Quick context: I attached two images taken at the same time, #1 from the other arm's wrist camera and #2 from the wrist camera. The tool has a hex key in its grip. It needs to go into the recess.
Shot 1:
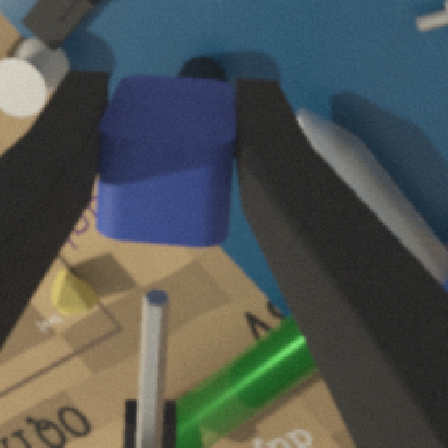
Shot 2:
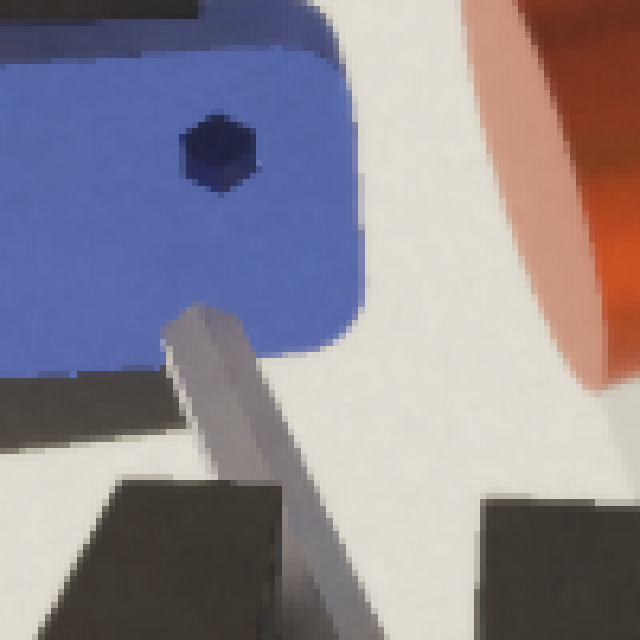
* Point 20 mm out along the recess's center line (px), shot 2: (224, 249)
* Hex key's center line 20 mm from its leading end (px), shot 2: (257, 474)
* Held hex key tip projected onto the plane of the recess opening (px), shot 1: (162, 183)
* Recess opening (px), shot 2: (219, 153)
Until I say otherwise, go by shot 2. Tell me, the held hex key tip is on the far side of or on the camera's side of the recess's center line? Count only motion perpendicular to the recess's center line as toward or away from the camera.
Far side
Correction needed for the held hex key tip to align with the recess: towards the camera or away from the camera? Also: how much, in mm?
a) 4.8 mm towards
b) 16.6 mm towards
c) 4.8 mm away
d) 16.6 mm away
a
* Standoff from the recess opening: 21.6 mm
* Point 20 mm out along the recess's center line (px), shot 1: (183, 285)
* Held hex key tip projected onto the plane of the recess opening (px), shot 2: (198, 227)
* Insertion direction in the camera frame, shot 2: [-0.05, -0.24, 0.97]
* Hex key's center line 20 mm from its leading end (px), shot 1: (152, 384)
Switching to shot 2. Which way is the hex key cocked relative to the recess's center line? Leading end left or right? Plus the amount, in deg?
7 degrees left
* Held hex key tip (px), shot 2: (201, 340)
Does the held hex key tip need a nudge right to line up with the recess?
Yes
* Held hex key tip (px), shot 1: (156, 296)
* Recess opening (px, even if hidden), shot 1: (190, 181)
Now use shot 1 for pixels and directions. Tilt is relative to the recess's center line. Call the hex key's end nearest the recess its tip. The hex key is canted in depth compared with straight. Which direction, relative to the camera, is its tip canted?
Toward the camera
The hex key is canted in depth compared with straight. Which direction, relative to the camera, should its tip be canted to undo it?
Away from the camera
